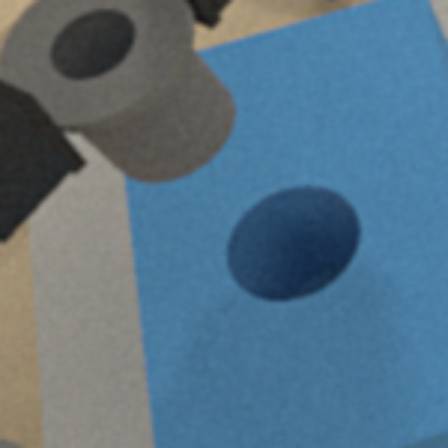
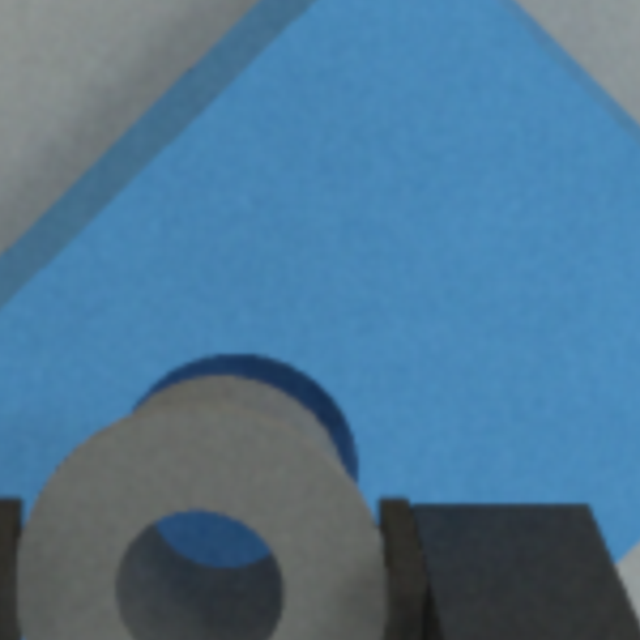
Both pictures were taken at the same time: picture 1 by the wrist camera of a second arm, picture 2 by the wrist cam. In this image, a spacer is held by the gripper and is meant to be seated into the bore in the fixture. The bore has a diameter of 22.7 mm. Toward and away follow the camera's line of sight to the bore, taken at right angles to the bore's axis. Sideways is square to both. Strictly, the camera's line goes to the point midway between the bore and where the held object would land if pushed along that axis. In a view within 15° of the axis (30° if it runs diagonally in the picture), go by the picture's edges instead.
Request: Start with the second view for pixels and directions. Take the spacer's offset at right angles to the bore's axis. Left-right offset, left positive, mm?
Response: 1.0 mm

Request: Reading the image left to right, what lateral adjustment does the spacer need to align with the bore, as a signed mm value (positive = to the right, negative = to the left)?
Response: +1.0 mm

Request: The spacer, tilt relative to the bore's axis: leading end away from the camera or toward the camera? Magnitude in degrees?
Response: away, 1.9°

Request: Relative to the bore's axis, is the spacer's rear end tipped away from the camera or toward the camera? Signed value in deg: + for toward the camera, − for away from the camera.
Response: 1.9

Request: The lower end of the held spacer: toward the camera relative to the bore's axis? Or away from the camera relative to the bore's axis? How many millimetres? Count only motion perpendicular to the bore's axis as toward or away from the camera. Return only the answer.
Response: toward, 8.7 mm

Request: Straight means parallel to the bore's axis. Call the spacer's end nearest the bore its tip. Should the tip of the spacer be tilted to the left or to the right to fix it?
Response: The tip should be tilted to the left.

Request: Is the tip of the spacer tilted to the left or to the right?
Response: The tip is tilted to the right.

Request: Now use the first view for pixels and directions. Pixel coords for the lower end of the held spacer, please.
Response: (171, 126)

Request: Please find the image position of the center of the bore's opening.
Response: (293, 242)

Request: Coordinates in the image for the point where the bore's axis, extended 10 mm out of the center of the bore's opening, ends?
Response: (270, 211)

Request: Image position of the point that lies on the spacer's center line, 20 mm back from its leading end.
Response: (97, 48)

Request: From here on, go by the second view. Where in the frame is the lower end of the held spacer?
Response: (223, 495)

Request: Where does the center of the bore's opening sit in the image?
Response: (237, 469)

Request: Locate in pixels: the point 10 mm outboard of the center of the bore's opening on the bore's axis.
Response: (235, 508)

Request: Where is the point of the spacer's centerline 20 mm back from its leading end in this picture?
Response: (201, 586)

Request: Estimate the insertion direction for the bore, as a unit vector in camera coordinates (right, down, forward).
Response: [0.03, -0.19, 0.98]

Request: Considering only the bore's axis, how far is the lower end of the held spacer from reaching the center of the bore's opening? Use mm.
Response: 29.5 mm

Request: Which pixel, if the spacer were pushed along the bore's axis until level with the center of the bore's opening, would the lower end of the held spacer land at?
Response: (230, 380)

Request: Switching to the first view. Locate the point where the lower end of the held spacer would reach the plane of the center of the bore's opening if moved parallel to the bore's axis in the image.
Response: (250, 226)
